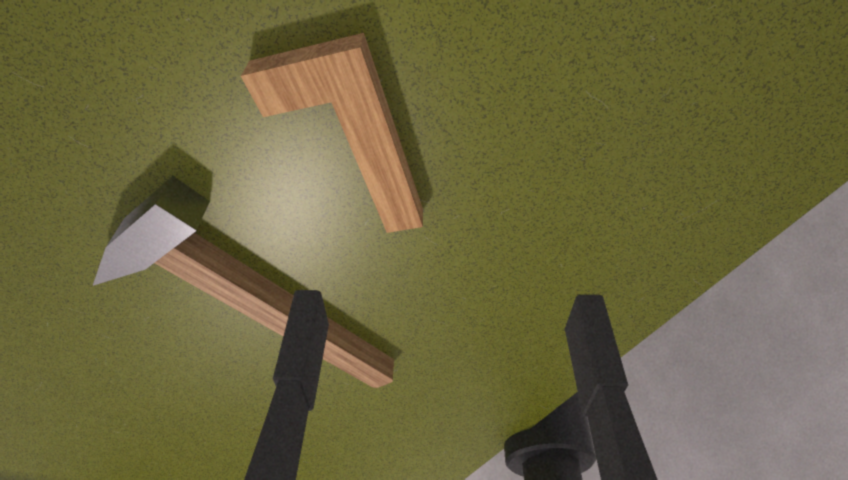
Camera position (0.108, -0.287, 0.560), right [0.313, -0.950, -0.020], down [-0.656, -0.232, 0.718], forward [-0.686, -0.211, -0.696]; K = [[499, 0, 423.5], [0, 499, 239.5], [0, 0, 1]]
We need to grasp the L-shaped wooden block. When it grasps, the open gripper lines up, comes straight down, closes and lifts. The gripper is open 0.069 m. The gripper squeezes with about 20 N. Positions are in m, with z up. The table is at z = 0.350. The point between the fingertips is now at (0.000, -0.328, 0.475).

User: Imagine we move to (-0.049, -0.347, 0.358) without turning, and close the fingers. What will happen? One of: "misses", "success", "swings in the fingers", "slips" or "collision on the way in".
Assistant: collision on the way in
